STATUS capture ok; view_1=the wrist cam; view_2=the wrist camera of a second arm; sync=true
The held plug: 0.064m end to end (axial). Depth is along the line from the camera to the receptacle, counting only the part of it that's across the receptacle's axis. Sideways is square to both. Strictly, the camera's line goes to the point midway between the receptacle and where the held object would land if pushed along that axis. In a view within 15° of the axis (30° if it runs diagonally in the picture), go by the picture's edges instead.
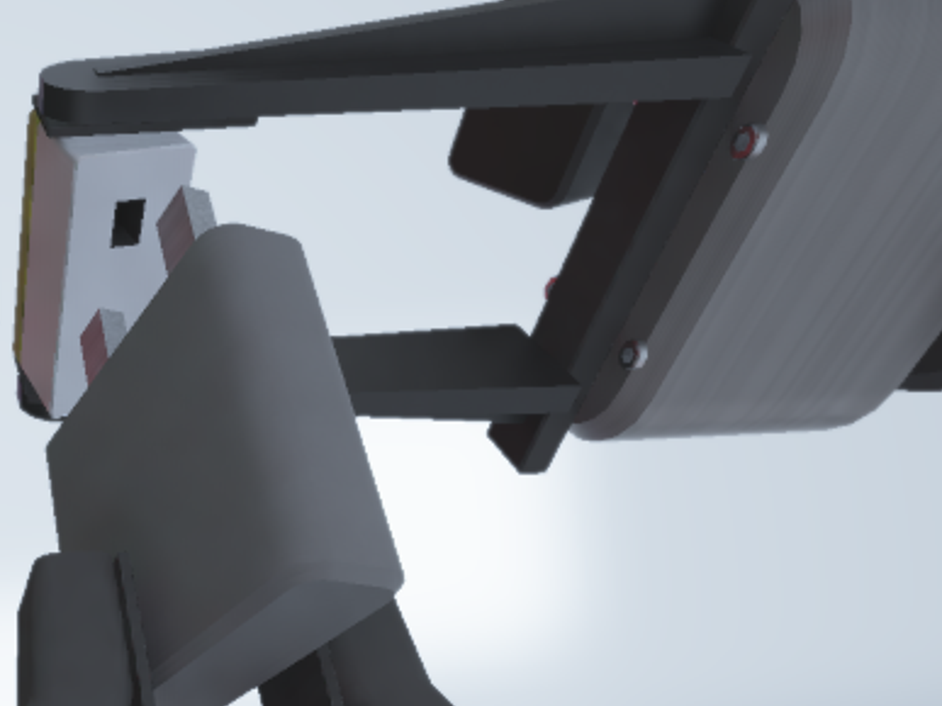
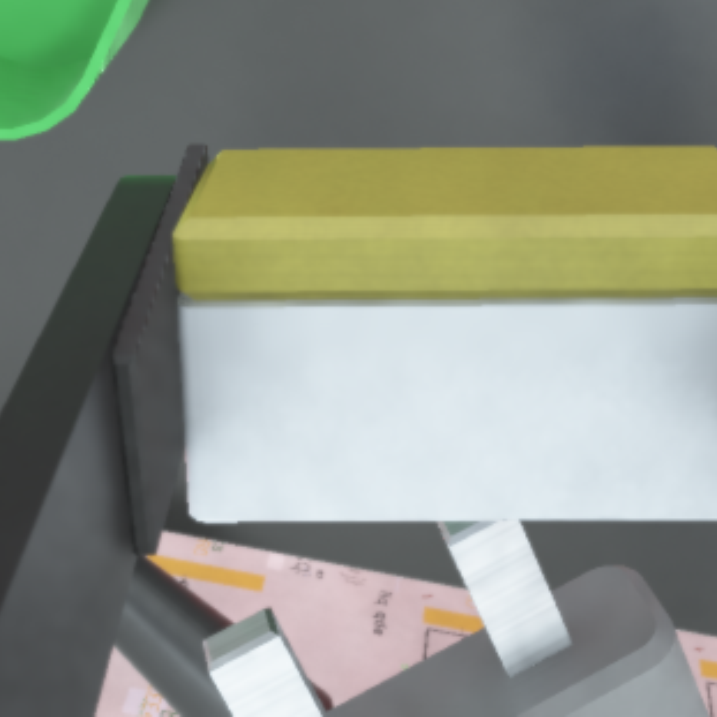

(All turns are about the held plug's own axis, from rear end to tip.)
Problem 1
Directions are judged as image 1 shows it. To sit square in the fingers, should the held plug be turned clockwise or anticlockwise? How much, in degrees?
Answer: anticlockwise, 16°
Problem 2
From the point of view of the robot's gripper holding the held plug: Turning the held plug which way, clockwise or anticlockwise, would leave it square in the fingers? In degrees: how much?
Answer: anticlockwise, 16°
